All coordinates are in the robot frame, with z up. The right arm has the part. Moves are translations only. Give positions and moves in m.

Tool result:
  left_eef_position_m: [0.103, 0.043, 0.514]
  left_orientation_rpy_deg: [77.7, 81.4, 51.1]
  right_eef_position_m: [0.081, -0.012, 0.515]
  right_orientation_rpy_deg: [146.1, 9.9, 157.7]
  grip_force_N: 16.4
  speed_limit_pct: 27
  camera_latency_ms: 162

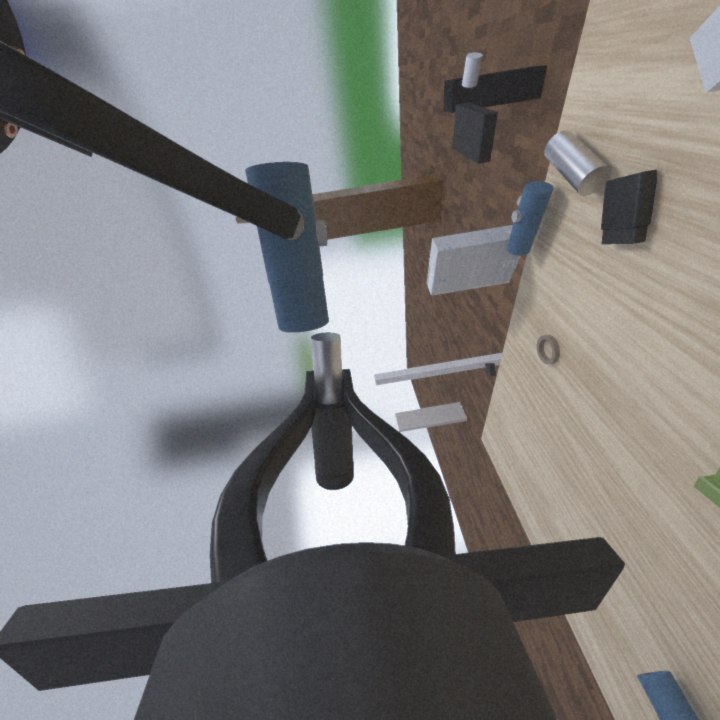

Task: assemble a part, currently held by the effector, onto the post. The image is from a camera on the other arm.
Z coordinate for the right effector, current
0.515 m

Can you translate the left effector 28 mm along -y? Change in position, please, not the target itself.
[0.000, -0.028, 0.000]
